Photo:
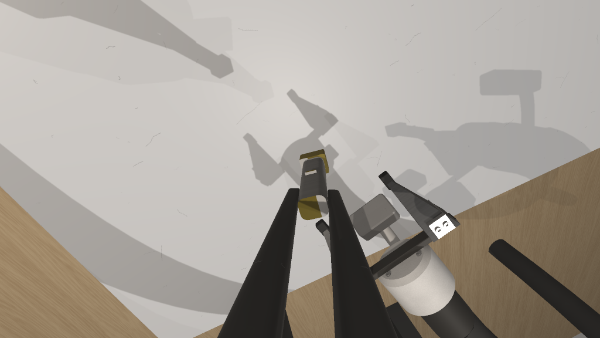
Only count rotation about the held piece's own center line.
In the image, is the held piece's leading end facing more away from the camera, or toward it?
Away

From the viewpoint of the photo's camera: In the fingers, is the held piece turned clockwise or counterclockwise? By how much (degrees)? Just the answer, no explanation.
Counterclockwise, 17°
